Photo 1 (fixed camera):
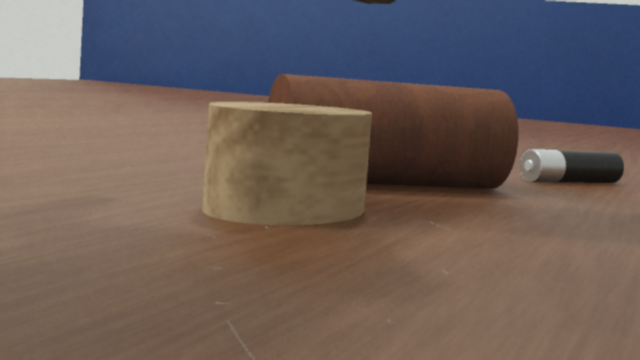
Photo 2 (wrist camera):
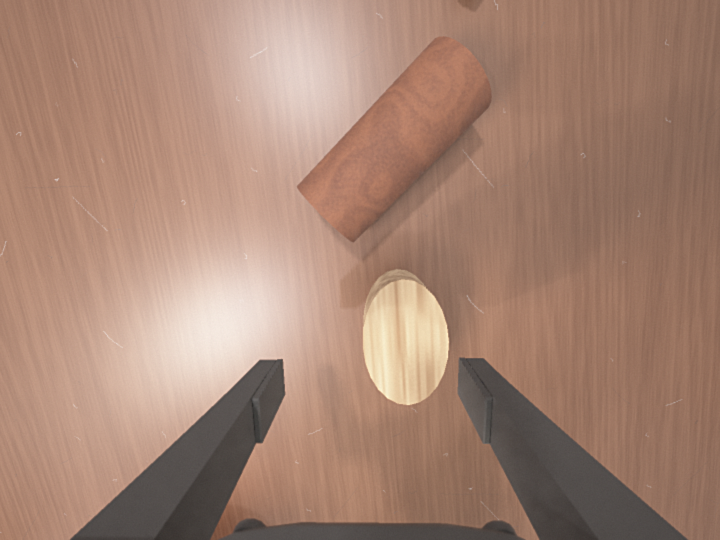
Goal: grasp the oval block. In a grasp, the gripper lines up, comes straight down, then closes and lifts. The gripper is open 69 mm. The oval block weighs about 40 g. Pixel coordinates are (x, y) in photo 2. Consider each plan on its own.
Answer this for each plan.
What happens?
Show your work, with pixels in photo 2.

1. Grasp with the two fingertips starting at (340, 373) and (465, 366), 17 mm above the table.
Way in: clear.
The fingers overlap it by 13 mm from their tips.
Width at the pads: 38 mm
Once gripped, the pads press on it about 15° from head-on.
Weight: about 40 g
Center of mass: (402, 333), 20 mm horizontally from the middle of where it's gripped
The pads can hold that.
Answer: It's held firmly, and lifts cleanly.

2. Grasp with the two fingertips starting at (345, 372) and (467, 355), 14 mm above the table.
Way in: clear.
The fingers overlap it by 16 mm from their tips.
Width at the pads: 39 mm
Once gripped, the pads press on it about 15° from head-on.
Weight: about 40 g
Center of mass: (402, 333), 19 mm horizontally from the middle of where it's gripped
The pads can hold that.
Answer: It's held firmly, and lifts cleanly.

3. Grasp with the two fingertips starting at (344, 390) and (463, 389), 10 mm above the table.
Way in: clear.
The fingers overlap it by 20 mm from their tips.
They only catch its edge, so the first finger pushes it aside.
Answer: A finger catches its edge, and pushes it aside.

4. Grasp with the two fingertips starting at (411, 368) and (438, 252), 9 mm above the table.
Way in: a finger hits the oval block at (402, 386).
Answer: A finger hits the oval block on the way in.

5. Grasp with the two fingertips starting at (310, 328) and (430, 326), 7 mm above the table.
Way in: a finger hits the oval block at (439, 356).
Answer: A finger hits the oval block on the way in.

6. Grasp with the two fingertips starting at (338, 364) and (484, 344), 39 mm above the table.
Way in: clear.
Between the pads: nothing. They close 9 mm short of it.
Answer: The fingers miss it, and close on air.
